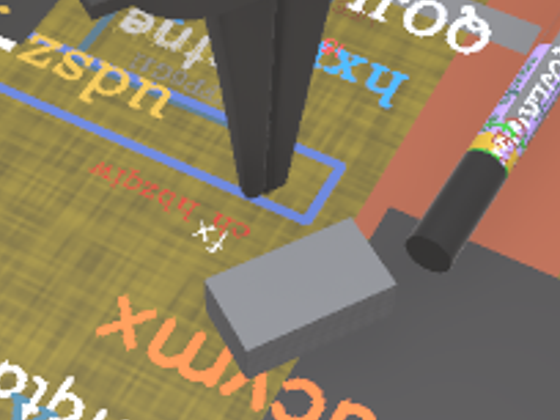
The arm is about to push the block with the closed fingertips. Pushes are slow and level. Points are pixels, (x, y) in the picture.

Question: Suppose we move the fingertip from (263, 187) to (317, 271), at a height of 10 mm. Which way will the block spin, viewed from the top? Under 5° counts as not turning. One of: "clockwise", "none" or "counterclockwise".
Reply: clockwise
